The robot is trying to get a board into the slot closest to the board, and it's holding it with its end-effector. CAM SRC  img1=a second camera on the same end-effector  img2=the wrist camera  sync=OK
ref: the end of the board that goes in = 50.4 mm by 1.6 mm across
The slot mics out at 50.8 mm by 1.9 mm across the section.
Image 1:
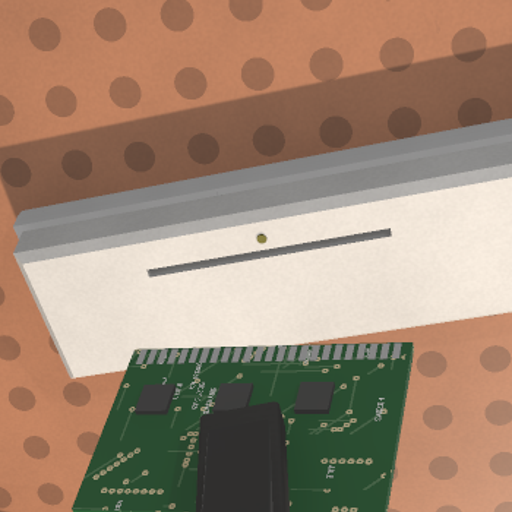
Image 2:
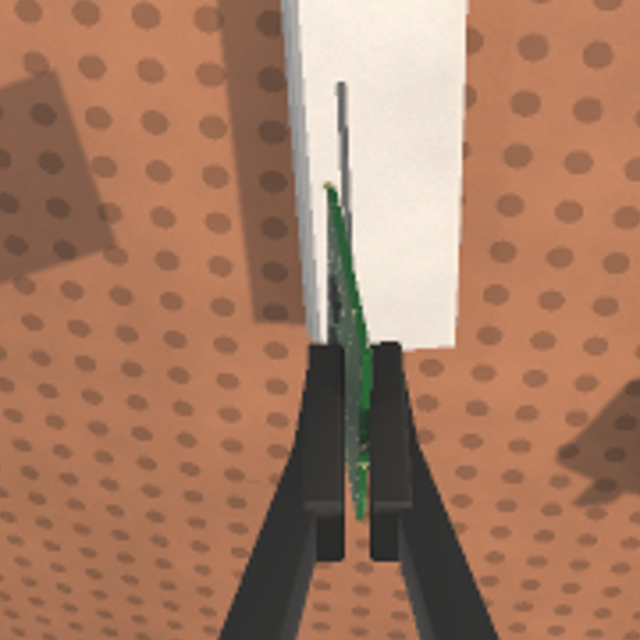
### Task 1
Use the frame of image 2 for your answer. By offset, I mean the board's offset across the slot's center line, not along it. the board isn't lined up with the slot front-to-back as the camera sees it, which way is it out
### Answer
forward, toward the camera
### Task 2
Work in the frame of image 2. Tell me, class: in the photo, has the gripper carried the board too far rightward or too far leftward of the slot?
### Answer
It has carried it too far leftward.
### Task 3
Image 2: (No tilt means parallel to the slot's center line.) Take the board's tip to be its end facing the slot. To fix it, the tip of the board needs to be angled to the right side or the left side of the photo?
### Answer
It needs to be angled to the right side.
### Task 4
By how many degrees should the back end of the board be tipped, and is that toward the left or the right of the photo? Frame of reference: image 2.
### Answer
4.5°, toward the left.
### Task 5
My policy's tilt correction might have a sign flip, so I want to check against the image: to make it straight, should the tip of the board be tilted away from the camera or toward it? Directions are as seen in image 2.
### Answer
The tip should be tilted away from the camera.
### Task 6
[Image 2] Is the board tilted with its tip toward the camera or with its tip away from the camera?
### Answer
It's tilted 9.0° with its tip toward the camera.
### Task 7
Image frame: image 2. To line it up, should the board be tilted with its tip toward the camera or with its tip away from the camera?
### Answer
Tilt it 9.0° with its tip away from the camera.
